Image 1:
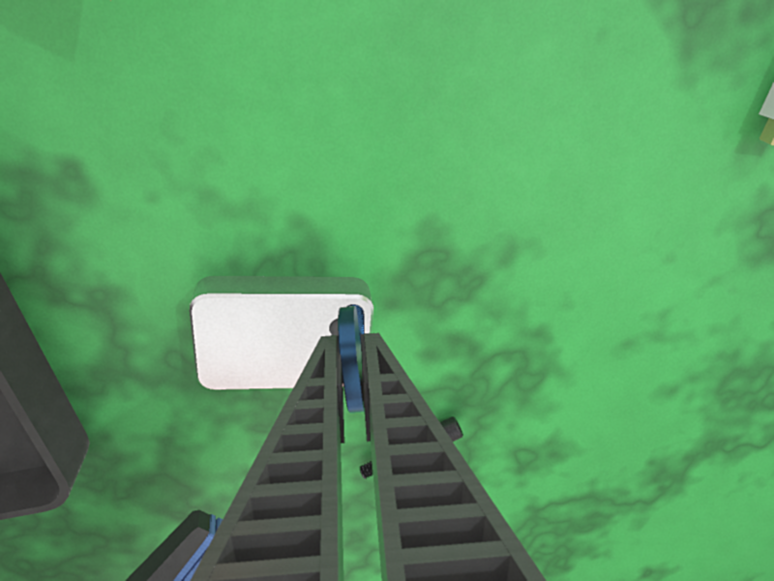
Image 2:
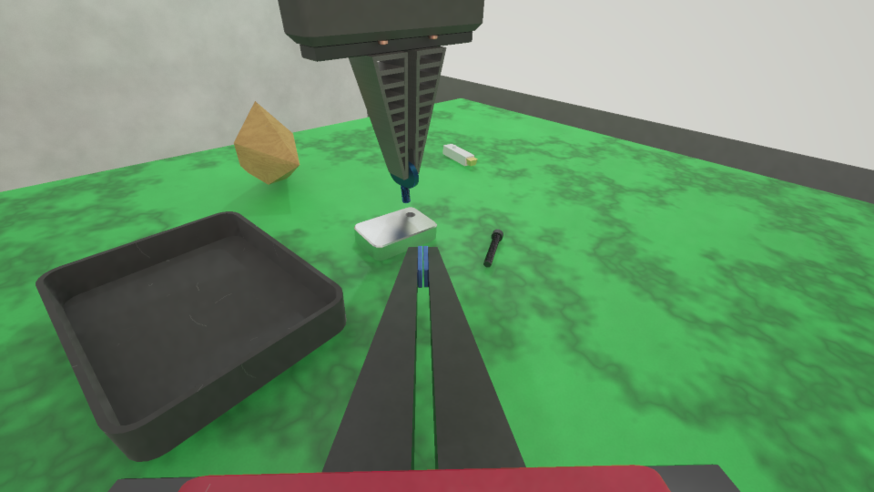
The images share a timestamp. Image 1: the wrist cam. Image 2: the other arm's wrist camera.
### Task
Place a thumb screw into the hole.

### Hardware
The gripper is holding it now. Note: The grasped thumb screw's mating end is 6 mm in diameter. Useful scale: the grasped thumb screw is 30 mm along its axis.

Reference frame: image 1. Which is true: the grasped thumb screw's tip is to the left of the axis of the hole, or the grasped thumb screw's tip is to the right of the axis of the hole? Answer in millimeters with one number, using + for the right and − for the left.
3.7
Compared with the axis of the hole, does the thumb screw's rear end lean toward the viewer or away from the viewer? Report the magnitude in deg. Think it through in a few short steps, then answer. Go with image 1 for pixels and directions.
If it were straight, the thumb screw would be seen about 33° from end-on
It's seen about 30° from end-on
Its rear end leans 33 - 30 = 3° toward the viewer, so its leading end points away from the viewer
Final answer: Toward, 3°
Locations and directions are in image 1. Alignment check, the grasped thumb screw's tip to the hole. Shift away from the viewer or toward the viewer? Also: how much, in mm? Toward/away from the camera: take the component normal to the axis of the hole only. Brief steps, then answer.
Image 1: leading end at (353, 313), hole at (341, 327)
Image 2: leading end at (406, 201), hole at (410, 214)
Let g be the gap along the axis, d the offset away from image 1's camera, and s the offset to the right in image 1
s ≈ 3.7 mm
In image 1 it looks -3.4 mm out along the axis: 0.56 g + 0.83 d - 0.02 s = -3.4
In image 2 it looks 9.1 mm out along the axis: 0.87 g - 0.35 d + 0.35 s = 9.1
Solving: g = 5.8 mm, d = -7.9 mm
Final answer: Away, 7.9 mm
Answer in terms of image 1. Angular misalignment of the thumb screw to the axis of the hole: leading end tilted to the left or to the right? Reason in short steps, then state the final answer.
Leading end at (353, 313)
30 mm back along its center line: (351, 383)
If it were straight, that would be at (364, 387)
The difference has a component of 12.8 px to the left
At about 4.66 px/mm, that's 12.8 / 4.66 = 2.7 mm
Its rear end leans asin(2.7 / 30) = 5° that way, so its leading end points to the right
Final answer: Right
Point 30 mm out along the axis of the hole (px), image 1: (349, 400)
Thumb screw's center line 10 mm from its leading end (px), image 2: (405, 188)
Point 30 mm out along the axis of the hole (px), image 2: (411, 173)
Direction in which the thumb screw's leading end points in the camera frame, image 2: [0.05, 0.79, 0.60]
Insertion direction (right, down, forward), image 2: [-0.05, 0.81, 0.58]
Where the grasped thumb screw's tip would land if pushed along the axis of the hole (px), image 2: (406, 208)
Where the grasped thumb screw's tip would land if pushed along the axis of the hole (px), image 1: (351, 301)
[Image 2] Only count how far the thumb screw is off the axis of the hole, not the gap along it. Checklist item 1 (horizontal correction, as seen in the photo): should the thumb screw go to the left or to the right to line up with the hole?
Right
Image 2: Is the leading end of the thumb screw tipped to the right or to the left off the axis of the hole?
Right
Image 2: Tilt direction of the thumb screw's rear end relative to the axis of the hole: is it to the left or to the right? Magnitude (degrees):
Left, 6°
